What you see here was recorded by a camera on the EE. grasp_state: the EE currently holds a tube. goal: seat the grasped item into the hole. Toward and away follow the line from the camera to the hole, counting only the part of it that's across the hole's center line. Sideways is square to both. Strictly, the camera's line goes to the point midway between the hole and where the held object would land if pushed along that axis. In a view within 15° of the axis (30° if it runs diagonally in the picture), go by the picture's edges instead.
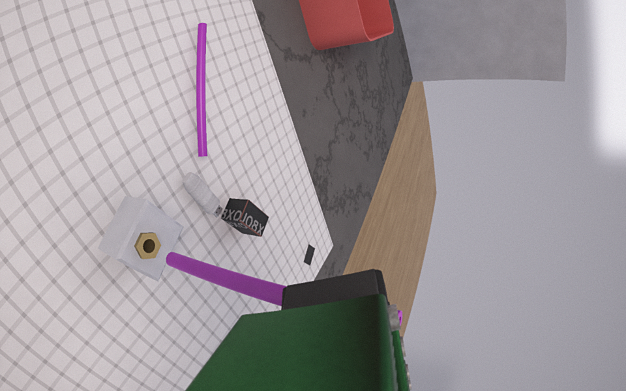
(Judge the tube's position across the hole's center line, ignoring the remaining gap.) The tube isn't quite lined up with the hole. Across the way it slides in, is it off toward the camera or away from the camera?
toward

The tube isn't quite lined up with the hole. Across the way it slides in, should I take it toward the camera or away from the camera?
away

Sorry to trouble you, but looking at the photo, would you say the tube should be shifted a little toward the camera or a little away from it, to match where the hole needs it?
away

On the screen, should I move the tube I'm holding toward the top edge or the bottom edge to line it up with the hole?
top
